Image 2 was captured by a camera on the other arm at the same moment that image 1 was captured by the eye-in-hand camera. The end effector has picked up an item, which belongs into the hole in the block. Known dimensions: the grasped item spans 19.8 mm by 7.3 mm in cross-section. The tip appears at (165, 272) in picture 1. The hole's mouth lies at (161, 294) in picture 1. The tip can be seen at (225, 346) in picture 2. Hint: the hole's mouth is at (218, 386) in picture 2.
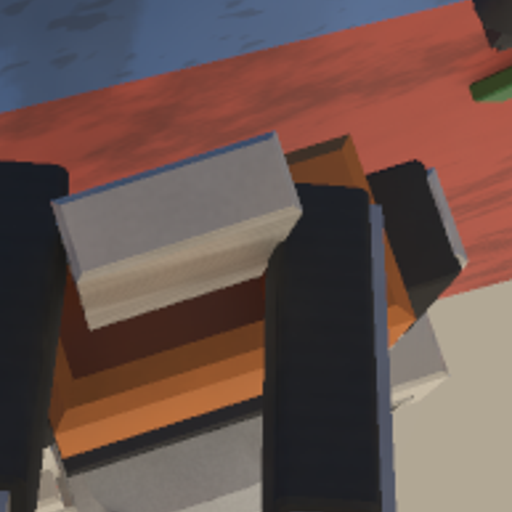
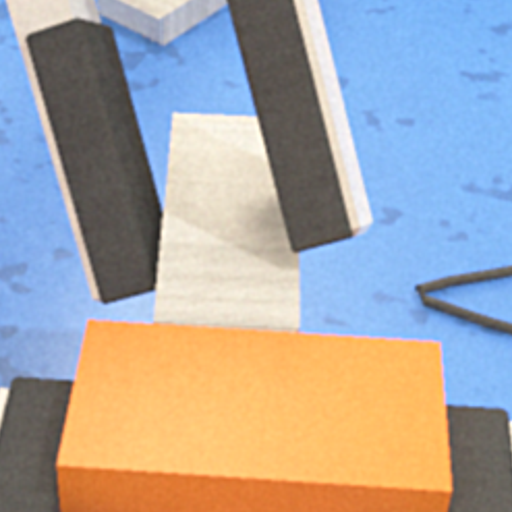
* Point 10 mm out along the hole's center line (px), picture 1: (163, 276)
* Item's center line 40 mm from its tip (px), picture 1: (174, 219)
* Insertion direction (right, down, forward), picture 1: [-0.04, 0.17, 0.98]
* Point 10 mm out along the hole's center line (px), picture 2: (223, 337)
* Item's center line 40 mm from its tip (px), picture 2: (234, 163)
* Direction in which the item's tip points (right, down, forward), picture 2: [-0.03, 0.78, -0.63]
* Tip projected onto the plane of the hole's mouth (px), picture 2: (221, 389)
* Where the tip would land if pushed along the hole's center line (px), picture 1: (163, 288)
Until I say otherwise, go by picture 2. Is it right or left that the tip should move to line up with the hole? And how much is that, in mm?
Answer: Left, 0.4 mm
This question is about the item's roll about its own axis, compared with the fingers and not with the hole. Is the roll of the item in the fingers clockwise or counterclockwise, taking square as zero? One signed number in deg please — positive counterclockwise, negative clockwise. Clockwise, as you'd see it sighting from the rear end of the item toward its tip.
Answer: 22.2
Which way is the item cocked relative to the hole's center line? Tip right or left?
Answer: Right
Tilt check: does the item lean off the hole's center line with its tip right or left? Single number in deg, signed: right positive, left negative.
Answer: 2.0
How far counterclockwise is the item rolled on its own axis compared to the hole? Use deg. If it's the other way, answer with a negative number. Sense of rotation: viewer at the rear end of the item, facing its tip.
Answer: 0.0
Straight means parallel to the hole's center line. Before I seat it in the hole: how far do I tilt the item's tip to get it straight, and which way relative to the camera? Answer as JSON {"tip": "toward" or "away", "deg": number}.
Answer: {"tip": "toward", "deg": 5.1}
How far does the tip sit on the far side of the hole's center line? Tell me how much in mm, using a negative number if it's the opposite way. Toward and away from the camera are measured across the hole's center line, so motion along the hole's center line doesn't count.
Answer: 0.6
